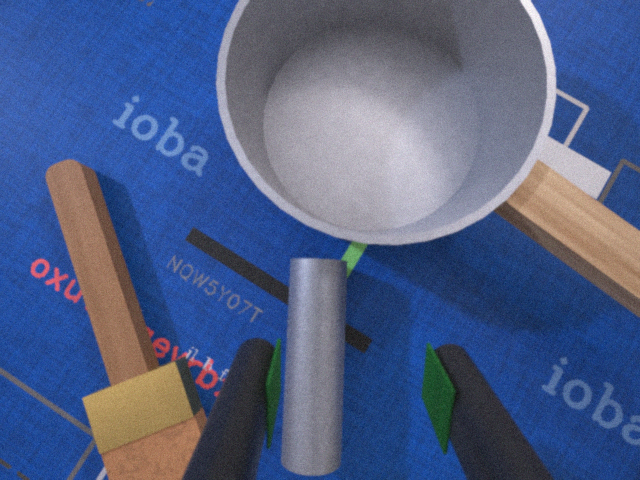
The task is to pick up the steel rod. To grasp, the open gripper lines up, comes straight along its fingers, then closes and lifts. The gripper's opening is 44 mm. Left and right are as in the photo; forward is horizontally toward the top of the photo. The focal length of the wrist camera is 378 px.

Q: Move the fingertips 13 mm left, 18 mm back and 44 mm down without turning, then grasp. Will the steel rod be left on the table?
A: Yes

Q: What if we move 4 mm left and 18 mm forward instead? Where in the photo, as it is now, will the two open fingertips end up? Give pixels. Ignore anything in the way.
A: [269, 307] and [410, 311]

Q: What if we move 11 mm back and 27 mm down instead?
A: [288, 379] and [405, 383]

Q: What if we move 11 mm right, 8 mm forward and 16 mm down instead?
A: [317, 332] and [443, 336]

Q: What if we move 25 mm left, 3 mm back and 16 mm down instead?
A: [215, 363] and [340, 366]
